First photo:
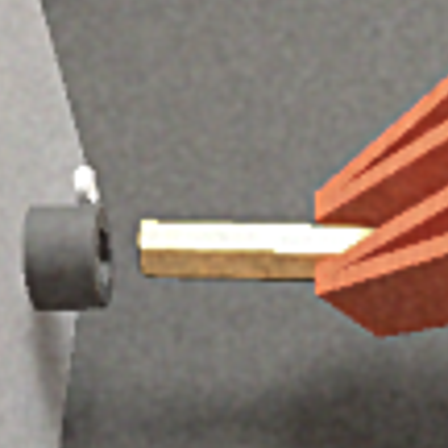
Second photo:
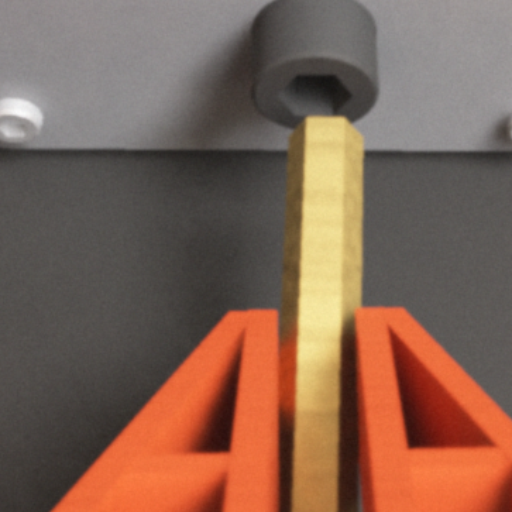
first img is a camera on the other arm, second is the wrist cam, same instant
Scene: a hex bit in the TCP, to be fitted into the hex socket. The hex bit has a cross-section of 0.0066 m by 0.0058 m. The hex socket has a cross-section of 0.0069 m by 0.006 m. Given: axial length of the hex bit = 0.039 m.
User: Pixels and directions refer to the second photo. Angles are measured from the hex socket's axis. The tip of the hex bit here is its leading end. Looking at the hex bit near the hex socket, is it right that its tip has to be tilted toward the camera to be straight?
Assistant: No

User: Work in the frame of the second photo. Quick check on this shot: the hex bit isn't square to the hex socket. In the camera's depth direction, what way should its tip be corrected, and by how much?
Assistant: Away from the camera, 2°

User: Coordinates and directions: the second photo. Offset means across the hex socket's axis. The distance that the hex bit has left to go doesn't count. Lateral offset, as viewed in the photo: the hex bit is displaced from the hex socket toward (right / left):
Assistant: Right

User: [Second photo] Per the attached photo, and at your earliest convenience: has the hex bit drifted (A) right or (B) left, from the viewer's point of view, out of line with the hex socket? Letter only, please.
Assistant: A

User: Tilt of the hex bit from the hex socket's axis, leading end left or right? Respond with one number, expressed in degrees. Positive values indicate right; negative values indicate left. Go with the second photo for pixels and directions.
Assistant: +3

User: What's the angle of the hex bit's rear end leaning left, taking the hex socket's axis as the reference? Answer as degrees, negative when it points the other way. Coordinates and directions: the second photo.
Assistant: +3

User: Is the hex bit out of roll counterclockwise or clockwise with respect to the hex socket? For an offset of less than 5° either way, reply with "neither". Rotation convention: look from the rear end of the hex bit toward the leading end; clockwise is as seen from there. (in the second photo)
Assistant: neither

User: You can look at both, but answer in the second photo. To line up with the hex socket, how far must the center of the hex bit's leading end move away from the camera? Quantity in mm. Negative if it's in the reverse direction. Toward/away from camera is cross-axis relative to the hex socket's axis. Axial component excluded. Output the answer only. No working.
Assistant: 0
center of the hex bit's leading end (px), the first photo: (142, 250)
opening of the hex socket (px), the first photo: (104, 256)
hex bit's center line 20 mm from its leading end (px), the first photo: (321, 255)
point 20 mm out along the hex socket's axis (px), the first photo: (284, 252)
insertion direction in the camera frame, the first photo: [-1.00, 0.03, -0.02]
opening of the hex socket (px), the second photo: (315, 95)
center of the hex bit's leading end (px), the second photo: (325, 133)
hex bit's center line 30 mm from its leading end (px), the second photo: (317, 443)
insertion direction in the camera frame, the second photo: [-0.02, -0.82, 0.57]
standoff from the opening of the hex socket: 4 mm
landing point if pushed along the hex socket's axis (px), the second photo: (324, 96)
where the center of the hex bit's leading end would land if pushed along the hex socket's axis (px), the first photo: (105, 251)

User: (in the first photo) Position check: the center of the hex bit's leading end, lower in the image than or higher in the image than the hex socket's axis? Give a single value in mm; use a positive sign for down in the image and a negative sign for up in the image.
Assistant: -1

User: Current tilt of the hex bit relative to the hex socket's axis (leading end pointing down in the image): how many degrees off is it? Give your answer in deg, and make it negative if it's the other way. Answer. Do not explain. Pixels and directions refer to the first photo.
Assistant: -3

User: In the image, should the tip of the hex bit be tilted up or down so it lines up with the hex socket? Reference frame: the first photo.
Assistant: down
